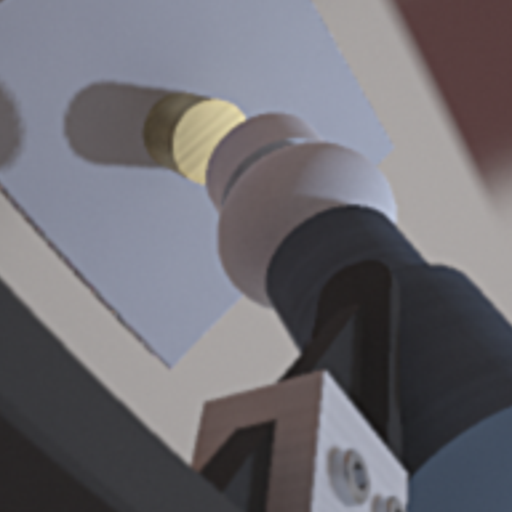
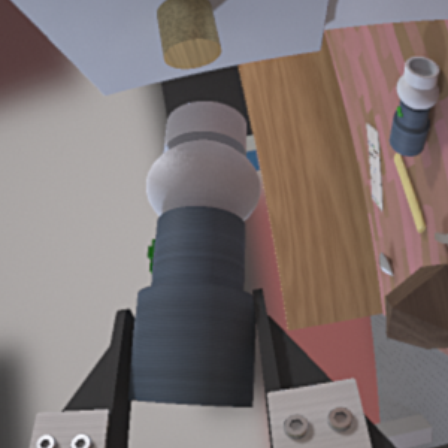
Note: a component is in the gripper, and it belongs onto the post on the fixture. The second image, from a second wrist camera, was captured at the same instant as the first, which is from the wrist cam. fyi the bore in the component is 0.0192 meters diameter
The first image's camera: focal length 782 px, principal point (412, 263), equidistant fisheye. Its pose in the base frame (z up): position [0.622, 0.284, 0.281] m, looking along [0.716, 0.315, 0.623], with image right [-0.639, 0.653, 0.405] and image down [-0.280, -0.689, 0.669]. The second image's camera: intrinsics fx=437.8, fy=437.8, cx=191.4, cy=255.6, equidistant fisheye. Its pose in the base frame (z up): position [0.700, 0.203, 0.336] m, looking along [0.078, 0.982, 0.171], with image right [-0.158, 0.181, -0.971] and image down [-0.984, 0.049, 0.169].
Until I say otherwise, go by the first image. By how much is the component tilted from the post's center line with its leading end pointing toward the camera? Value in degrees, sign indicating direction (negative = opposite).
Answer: -1

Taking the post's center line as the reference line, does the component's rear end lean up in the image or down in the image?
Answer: Down

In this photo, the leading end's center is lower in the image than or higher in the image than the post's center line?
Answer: Lower

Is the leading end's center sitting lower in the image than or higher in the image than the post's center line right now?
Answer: Lower

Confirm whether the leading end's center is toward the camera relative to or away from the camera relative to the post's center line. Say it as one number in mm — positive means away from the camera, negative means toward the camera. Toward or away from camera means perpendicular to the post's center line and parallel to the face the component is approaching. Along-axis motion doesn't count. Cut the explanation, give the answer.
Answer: -1

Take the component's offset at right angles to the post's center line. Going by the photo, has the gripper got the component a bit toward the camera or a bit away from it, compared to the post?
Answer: A bit toward the camera, 1 mm.

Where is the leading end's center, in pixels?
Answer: (264, 168)

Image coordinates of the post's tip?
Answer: (212, 142)

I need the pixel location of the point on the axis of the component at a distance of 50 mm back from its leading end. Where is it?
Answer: (387, 341)

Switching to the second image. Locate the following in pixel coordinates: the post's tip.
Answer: (192, 54)

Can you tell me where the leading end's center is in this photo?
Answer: (206, 125)

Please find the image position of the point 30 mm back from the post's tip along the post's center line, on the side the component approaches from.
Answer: (209, 141)

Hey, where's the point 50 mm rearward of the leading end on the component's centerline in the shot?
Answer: (197, 292)

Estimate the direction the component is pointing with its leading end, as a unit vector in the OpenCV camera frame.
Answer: [0.06, -0.94, 0.33]

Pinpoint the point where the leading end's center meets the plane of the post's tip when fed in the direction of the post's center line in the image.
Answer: (192, 52)

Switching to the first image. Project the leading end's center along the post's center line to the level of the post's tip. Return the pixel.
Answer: (206, 146)
